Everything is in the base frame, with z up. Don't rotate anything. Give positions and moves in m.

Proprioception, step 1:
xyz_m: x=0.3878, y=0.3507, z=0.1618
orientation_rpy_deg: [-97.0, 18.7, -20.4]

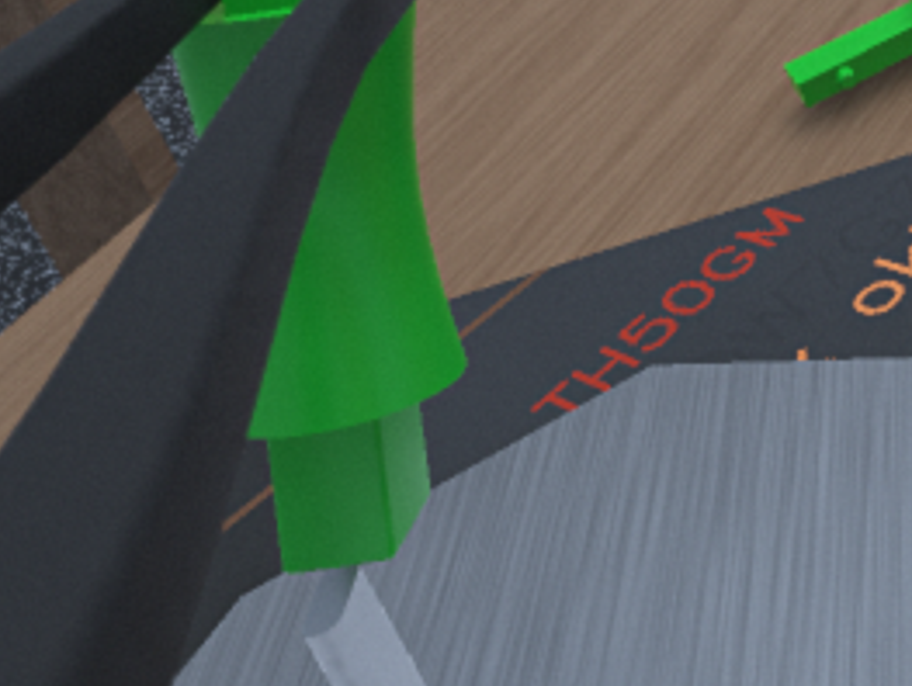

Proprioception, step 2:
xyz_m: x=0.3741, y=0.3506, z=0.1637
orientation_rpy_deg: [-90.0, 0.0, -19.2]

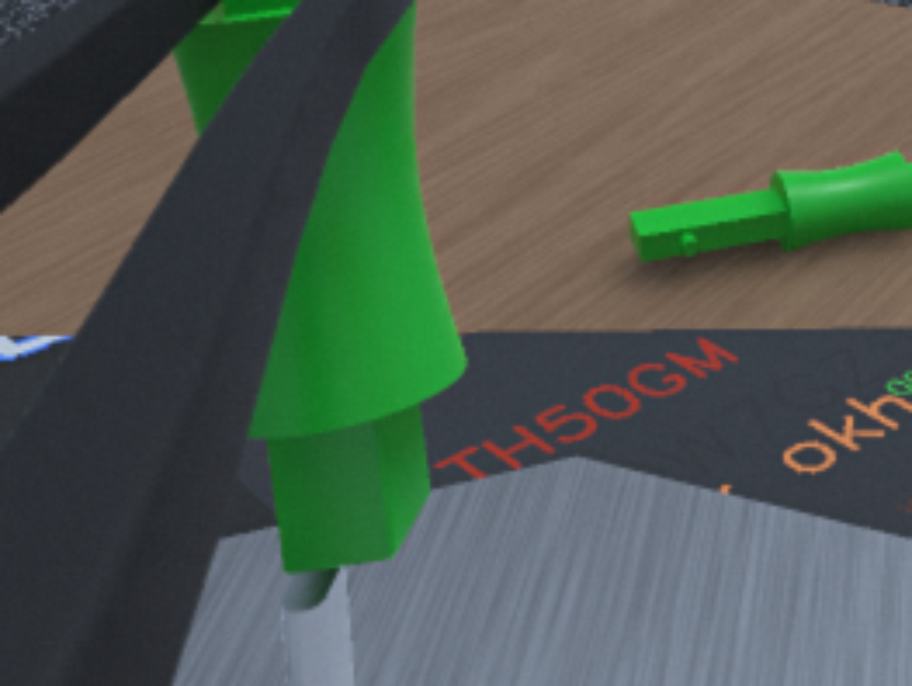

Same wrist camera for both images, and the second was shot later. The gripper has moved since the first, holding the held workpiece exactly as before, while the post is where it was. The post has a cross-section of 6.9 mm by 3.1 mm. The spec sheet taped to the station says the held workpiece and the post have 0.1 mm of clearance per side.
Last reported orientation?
[-90.0, 0.0, -19.2]
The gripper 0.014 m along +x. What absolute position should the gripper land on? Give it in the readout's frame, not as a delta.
x=0.3881, y=0.3506, z=0.1637
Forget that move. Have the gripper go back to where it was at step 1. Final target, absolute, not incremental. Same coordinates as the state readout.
x=0.3878, y=0.3507, z=0.1618
